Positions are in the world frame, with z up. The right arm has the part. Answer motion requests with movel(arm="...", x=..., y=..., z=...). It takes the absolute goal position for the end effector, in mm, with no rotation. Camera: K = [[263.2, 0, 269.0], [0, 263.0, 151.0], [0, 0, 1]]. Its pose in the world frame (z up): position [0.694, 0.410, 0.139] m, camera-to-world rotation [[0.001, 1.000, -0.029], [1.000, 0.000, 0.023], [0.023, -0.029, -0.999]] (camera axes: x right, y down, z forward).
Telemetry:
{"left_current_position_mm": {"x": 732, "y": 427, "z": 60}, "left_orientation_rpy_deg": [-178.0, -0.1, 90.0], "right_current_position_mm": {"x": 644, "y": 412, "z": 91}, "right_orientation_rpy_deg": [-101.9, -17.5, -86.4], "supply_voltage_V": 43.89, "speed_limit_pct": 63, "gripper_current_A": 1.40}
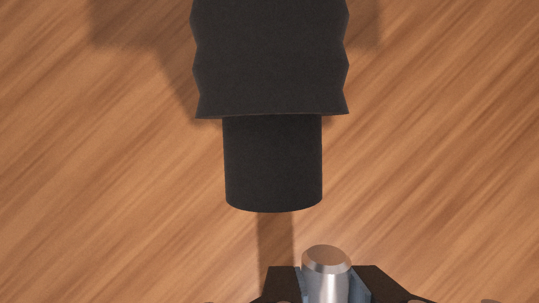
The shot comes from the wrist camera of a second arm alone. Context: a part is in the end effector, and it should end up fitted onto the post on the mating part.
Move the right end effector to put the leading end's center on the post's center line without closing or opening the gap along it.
movel(arm="right", x=641, y=427, z=78)
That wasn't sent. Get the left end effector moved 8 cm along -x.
movel(arm="left", x=652, y=427, z=60)
